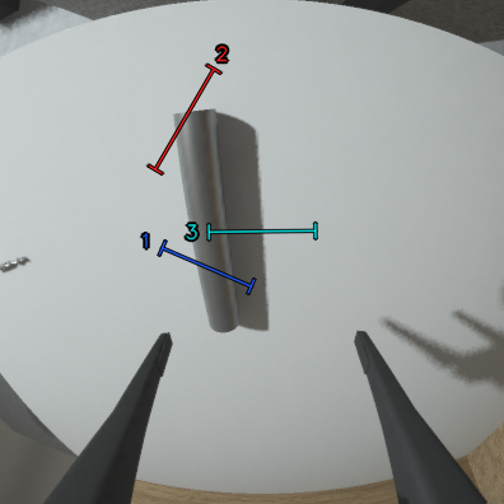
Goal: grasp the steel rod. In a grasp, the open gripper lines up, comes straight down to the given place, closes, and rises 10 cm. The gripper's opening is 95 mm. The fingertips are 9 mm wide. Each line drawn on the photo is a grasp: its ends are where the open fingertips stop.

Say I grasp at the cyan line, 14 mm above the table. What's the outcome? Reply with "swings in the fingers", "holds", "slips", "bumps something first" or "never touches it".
bumps something first
